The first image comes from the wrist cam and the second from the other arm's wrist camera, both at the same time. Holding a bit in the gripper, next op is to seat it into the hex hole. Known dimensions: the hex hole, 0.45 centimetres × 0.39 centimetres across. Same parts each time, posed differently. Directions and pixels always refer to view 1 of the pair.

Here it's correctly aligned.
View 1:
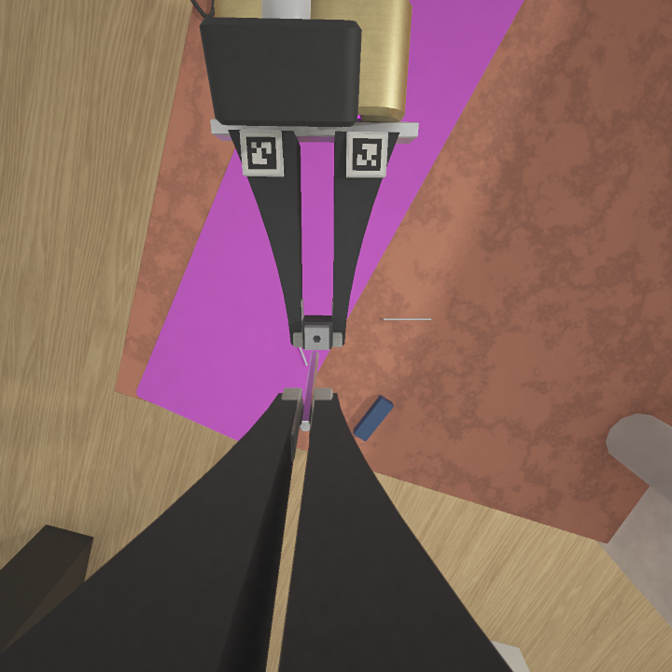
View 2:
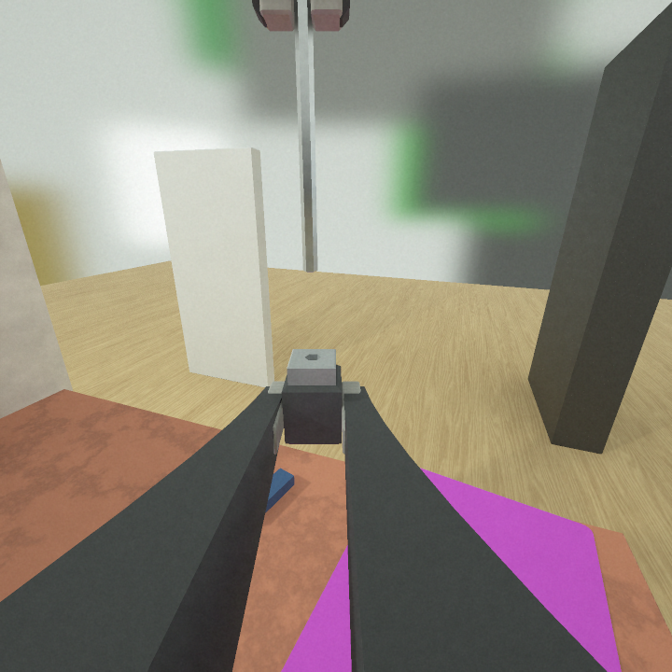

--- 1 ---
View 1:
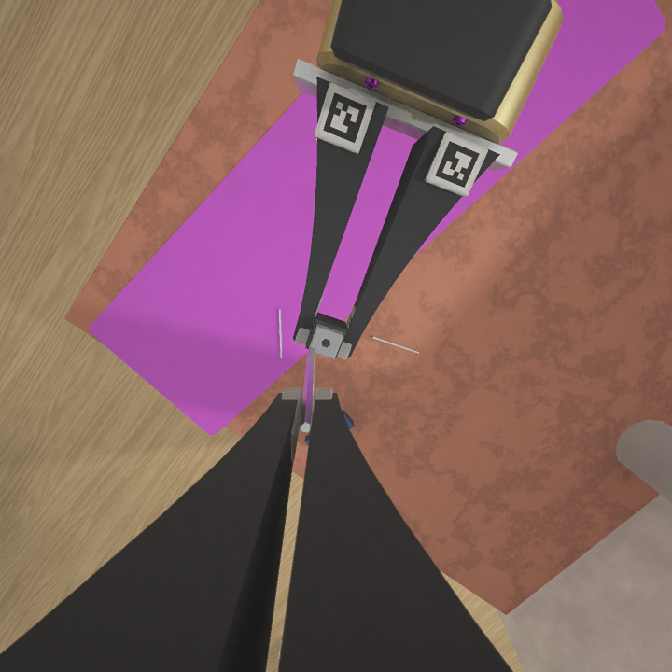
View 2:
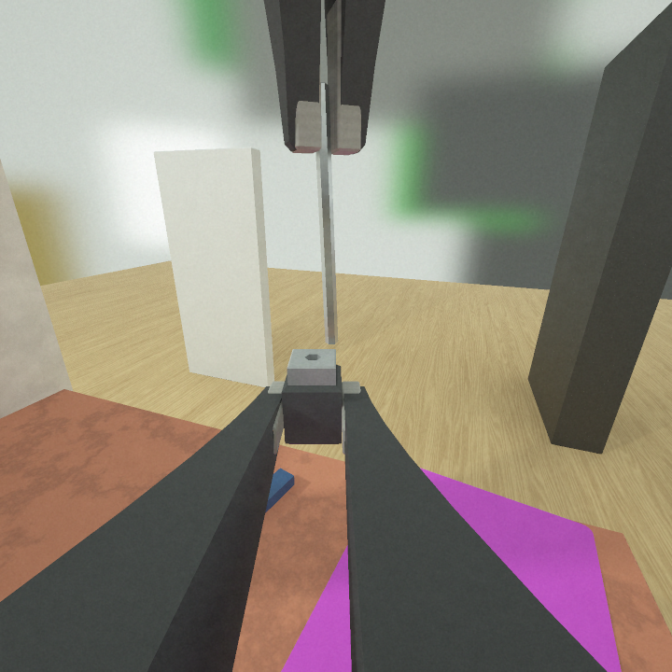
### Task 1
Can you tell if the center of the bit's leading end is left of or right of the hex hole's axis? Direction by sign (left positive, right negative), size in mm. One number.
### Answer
6.1
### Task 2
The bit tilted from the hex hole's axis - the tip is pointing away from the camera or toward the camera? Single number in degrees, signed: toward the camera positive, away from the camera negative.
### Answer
2
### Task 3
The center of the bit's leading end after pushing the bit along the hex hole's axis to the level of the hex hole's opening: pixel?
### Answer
(311, 349)
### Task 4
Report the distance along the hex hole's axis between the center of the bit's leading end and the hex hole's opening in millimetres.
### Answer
2.3 mm

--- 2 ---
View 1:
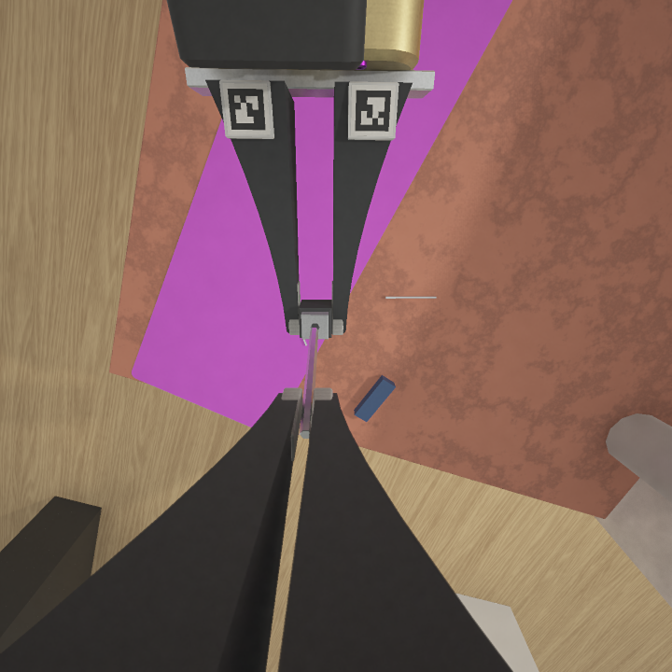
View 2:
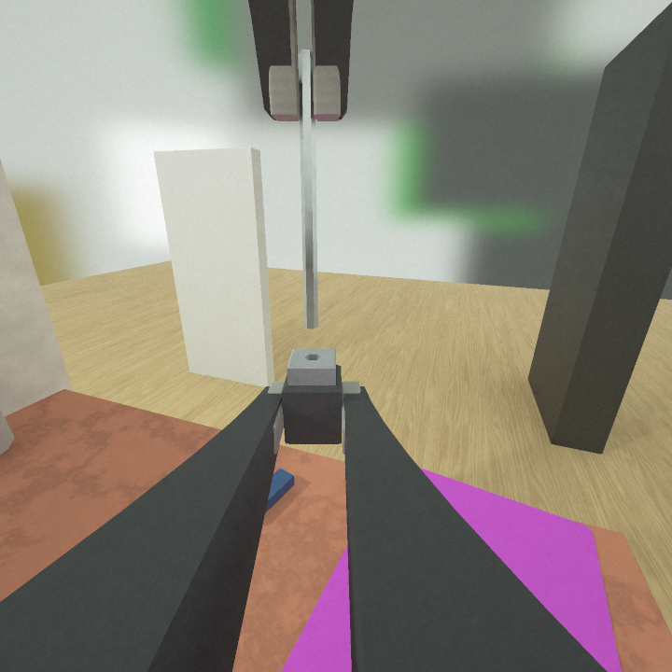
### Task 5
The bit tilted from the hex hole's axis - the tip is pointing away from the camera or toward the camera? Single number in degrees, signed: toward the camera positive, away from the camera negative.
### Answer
9
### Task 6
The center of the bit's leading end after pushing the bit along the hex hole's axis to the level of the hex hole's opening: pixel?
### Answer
(315, 323)
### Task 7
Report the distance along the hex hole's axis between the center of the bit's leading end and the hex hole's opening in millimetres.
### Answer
9.1 mm

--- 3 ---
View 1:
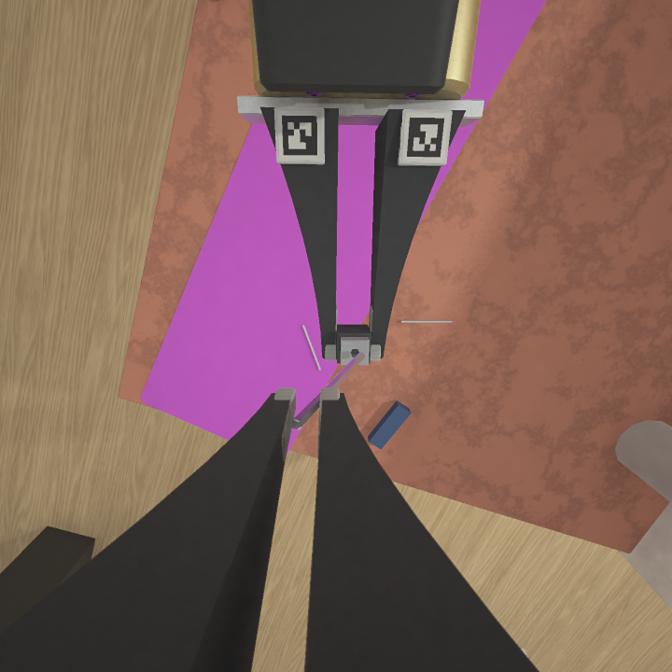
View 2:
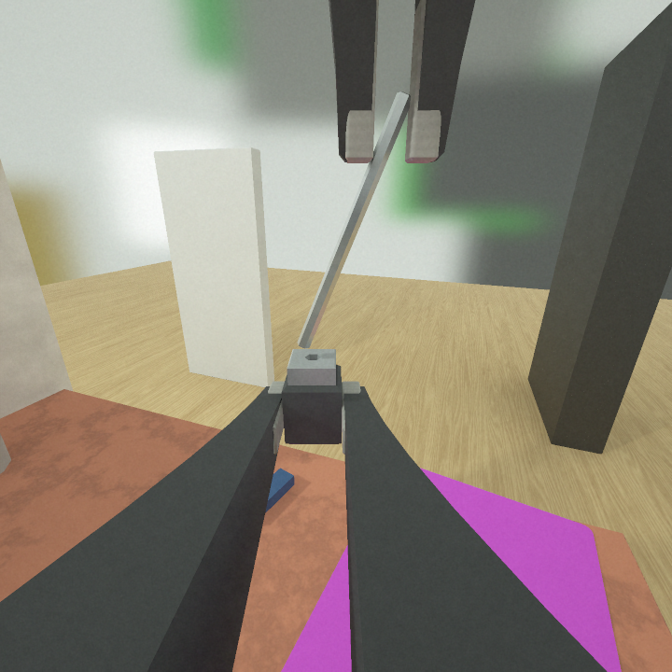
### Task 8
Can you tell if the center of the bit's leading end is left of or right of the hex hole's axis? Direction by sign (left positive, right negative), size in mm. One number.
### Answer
-2.5
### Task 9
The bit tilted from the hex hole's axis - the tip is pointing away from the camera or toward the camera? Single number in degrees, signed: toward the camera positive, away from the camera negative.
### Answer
-6
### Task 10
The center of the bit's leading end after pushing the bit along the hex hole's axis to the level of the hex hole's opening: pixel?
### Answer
(360, 353)
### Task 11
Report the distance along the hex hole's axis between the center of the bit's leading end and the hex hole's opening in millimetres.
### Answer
3.4 mm

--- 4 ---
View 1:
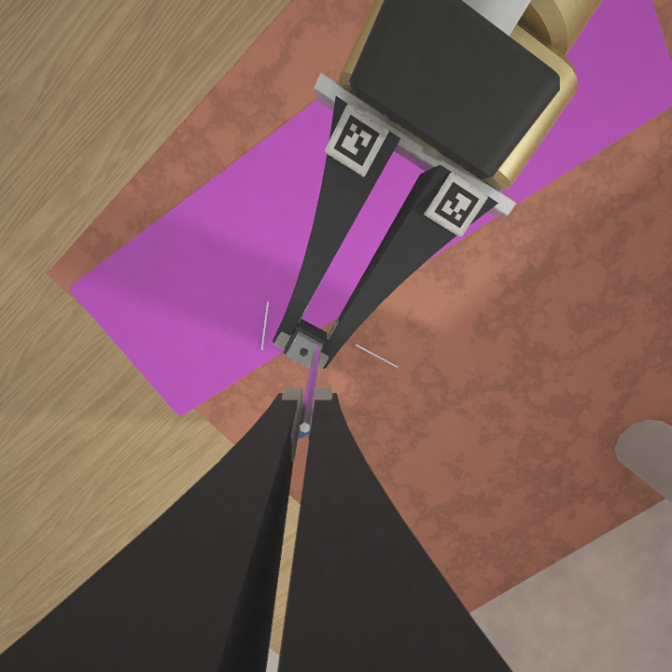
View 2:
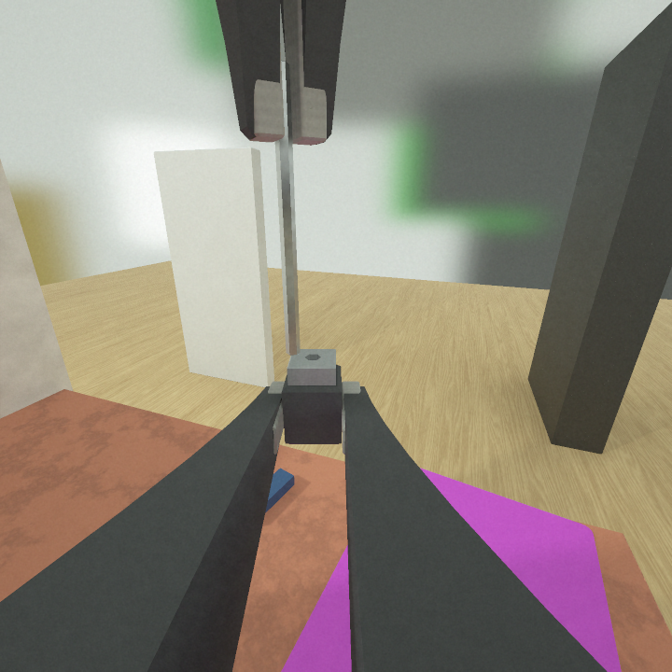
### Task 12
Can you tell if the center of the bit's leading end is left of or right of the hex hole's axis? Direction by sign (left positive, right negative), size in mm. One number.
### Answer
-5.9
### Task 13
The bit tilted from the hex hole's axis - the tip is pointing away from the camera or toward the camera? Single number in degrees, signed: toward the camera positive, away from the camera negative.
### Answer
1
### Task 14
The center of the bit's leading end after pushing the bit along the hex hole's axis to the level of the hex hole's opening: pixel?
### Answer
(317, 348)
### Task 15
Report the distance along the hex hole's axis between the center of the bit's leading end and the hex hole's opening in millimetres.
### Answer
3.2 mm
